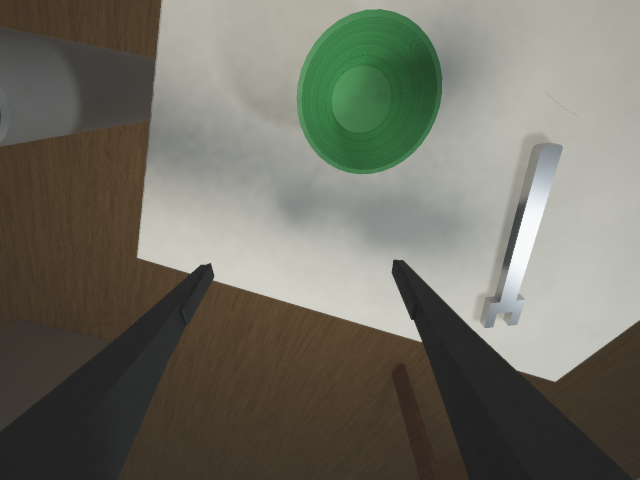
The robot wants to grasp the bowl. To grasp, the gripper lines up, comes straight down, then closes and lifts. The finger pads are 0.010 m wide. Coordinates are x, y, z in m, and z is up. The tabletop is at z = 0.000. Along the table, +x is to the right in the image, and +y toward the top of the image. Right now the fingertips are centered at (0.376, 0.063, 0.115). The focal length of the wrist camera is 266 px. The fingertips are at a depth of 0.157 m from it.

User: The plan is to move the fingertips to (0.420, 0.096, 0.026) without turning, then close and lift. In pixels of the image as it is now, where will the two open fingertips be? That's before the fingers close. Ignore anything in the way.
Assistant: (295, 173) and (423, 171)

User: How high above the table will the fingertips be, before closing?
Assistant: 0.026 m

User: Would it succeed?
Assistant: No

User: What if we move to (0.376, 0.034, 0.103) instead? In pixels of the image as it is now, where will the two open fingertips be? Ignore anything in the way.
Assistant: (227, 294) and (382, 290)

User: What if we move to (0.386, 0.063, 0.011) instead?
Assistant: (262, 204) and (375, 201)

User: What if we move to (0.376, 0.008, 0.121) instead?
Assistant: (226, 342) and (383, 338)

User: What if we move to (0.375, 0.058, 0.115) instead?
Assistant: (213, 276) and (389, 272)
